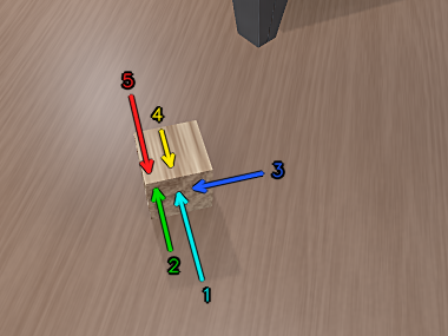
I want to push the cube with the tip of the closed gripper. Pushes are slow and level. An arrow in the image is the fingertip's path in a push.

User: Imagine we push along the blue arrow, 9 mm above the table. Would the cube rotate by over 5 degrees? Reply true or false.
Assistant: true
